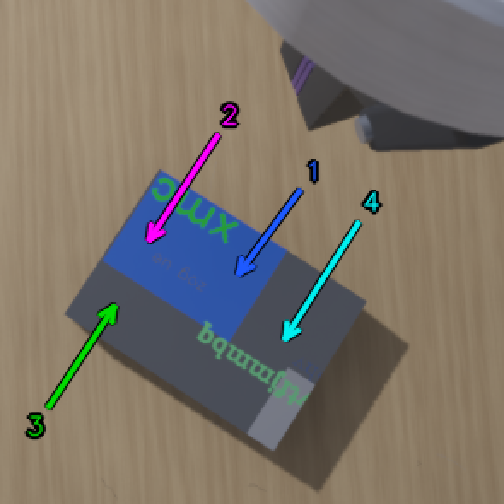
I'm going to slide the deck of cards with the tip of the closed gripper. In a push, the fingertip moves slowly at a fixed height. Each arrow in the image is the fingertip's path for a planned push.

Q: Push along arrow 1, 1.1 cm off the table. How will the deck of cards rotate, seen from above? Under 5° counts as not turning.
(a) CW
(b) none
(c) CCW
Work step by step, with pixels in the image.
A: The push goes from (299, 191) to (239, 273).
In the image, it goes mostly down.
The center of mass is at (214, 309).
The push's line passes through the center of mass.
Pushing down, through the center of mass, slides it with almost no turn.
Answer: b
